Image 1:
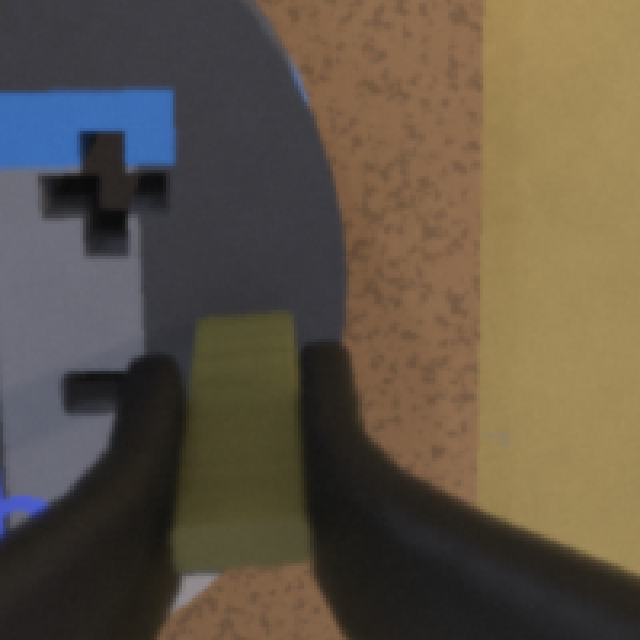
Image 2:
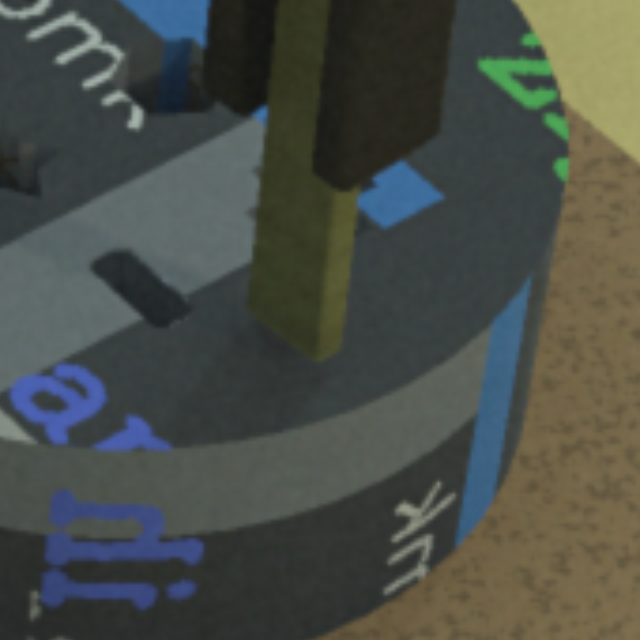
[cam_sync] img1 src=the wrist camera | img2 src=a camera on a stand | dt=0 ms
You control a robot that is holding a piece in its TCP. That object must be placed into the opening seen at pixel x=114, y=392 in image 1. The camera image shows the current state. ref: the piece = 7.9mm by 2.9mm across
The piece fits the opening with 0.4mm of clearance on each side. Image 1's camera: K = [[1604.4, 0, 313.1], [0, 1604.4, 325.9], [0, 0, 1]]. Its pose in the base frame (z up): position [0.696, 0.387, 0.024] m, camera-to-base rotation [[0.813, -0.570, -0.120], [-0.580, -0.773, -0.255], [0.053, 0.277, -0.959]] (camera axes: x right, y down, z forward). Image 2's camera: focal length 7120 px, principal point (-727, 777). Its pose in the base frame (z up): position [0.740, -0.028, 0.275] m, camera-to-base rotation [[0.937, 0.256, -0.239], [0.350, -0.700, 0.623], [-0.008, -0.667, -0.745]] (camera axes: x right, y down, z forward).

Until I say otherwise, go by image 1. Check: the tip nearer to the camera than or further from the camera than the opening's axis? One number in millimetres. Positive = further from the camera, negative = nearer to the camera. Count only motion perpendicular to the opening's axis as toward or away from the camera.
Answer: -7
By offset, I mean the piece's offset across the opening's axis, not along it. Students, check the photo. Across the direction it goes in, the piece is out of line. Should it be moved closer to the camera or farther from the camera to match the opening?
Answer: Farther
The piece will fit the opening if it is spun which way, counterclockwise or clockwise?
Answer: clockwise
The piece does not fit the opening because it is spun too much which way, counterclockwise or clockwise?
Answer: counterclockwise
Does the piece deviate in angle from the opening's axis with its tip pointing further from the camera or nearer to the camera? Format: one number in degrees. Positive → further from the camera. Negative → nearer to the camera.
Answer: -0.7
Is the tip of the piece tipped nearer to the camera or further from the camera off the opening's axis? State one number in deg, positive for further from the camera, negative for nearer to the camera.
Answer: -0.7
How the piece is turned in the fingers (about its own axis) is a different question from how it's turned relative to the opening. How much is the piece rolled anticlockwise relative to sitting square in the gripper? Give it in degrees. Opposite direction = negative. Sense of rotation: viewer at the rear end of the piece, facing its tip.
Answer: 0.0
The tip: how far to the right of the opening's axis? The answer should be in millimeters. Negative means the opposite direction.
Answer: 10
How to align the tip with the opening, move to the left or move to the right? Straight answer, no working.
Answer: left
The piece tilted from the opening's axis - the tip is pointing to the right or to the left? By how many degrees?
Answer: 1.0° right
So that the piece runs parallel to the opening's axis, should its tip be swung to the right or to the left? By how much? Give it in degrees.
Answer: 1.0° left
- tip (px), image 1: (245, 331)
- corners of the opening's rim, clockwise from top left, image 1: (60, 373), (165, 370), (167, 412), (63, 415)
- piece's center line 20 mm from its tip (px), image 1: (244, 413)
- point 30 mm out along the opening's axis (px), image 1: (84, 536)
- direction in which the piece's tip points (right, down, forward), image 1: [-0.03, -0.29, 0.96]
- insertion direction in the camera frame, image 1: [-0.05, -0.28, 0.96]
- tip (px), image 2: (293, 327)
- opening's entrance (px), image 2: (141, 287)
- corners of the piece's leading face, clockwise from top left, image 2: (243, 307), (271, 291), (344, 347), (316, 364)
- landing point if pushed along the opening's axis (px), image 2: (291, 341)
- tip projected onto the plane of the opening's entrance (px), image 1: (245, 326)
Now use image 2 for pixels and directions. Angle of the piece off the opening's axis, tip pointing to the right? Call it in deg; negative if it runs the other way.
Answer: 1.1
